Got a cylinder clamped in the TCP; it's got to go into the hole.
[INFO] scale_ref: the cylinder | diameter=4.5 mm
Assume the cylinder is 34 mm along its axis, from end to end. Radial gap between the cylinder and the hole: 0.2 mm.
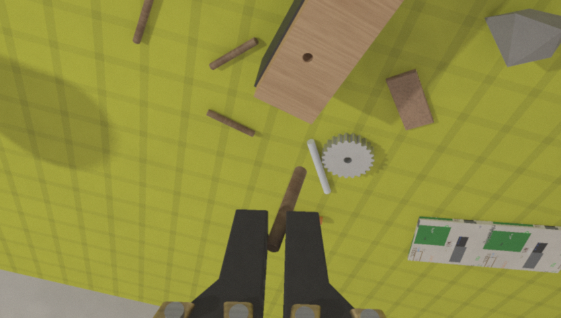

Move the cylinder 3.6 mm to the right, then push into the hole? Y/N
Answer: No. That move goes the wrong way. Swing the cylinder's tail end 9 degrees to the right, pivoting on its tip. Shift the cylinder 3.6 mm to the left. Then push it straight in.
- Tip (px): (301, 170)
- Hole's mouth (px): (307, 57)
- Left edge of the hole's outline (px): (302, 57)
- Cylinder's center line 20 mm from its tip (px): (285, 213)
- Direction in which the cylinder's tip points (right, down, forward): [0.29, -0.66, 0.69]
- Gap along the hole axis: 74.9 mm
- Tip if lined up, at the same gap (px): (290, 169)
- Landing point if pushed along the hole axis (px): (315, 58)
